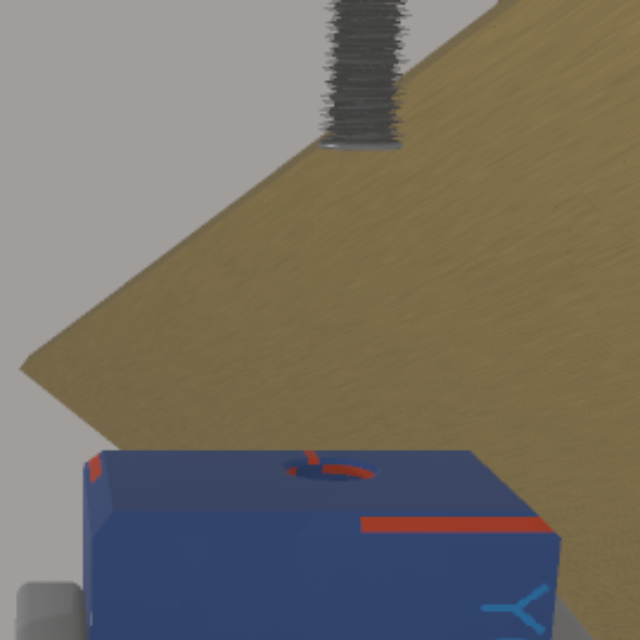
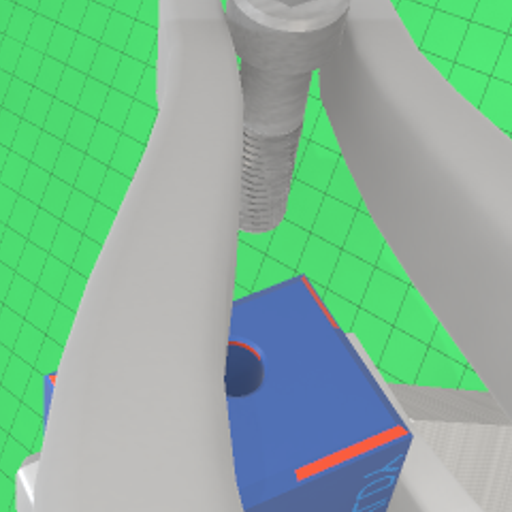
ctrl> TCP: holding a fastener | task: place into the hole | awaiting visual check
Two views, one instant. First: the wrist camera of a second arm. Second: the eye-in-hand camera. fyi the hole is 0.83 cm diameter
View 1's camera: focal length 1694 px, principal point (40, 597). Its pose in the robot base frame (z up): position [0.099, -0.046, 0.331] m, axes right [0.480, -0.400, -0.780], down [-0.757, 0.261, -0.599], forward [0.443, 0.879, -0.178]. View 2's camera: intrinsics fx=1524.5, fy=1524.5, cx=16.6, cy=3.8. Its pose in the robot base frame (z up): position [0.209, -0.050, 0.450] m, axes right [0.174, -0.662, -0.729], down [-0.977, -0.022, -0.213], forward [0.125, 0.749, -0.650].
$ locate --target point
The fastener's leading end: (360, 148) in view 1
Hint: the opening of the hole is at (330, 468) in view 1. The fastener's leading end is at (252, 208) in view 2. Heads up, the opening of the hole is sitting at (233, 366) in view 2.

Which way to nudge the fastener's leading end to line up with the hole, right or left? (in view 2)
Right
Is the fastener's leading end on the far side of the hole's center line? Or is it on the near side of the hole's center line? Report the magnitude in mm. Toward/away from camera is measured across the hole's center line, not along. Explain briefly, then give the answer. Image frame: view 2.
View 2: tip at (252, 208), hole at (233, 366)
View 1: tip at (360, 148), hole at (330, 468)
Let g be the gap along the axis, d the offset away from view 2's camera, and s the offset to the right in view 2
s ≈ -1.0 mm
In view 2 it looks 18.7 mm out along the axis: 0.52 g + 0.86 d = 18.7
In view 1 it looks 29.3 mm out along the axis: 0.97 g + 0.21 d - 0.11 s = 29.3
Solving: g = 29.2 mm, d = 4.1 mm
Final answer: 4.1 mm to the far side
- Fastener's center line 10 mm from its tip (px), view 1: (366, 32)
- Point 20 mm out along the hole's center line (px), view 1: (342, 253)
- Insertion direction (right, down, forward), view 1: [0.00, 0.95, 0.31]
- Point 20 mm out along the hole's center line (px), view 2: (248, 281)
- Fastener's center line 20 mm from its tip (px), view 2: (270, 100)
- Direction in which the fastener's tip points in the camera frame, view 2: [0.01, 0.69, 0.72]
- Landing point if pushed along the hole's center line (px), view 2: (230, 337)
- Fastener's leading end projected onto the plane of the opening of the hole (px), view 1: (342, 459)
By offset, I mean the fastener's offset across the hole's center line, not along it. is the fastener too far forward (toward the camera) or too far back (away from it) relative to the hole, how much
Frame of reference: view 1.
too far back, 4.3 mm
